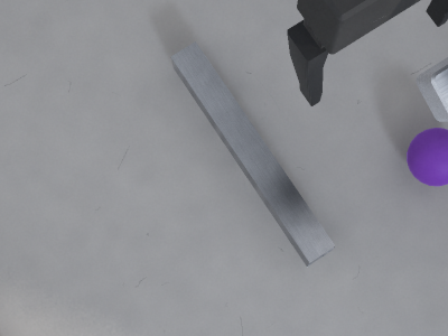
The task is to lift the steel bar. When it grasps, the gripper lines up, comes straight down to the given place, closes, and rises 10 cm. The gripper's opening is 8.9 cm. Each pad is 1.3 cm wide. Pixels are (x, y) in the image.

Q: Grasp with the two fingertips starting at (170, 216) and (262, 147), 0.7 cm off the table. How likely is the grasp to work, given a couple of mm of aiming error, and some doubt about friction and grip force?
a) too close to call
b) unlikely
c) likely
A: a
